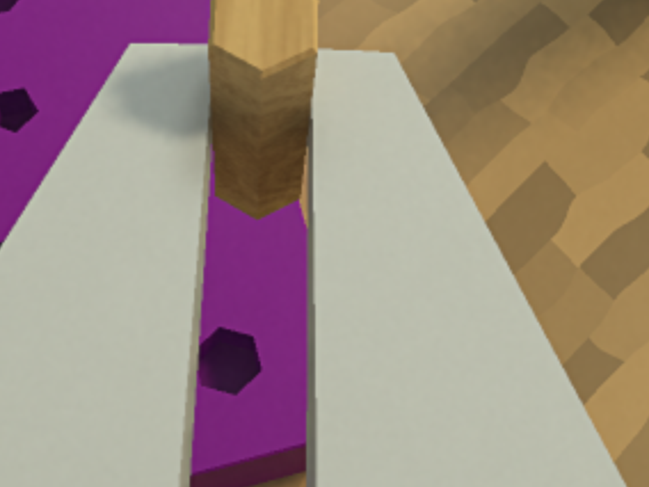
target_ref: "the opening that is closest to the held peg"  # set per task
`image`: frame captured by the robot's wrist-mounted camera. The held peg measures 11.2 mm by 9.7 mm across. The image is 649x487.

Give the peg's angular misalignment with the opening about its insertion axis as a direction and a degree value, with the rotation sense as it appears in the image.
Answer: clockwise 16 deg

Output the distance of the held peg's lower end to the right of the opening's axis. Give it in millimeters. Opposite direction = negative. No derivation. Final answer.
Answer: 4

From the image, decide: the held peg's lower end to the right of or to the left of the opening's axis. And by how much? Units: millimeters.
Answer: Right, 4 mm

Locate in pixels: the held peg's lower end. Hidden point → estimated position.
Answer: [258, 176]

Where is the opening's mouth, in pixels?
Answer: [227, 360]

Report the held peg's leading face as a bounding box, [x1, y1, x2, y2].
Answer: [220, 139, 296, 215]

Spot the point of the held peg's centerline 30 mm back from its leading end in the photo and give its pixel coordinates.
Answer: [263, 45]

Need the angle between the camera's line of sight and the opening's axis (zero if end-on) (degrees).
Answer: 15°

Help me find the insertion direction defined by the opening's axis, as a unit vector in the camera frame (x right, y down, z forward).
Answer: [-0.06, 0.45, 0.89]

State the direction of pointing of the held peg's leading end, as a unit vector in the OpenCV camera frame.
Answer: [-0.06, 0.45, 0.89]

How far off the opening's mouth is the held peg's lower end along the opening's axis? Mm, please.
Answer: Hard to tell when looking along the axis: probably 81 to 103 mm. A side view would settle it.

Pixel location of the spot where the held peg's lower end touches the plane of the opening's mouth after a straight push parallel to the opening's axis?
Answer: [252, 366]
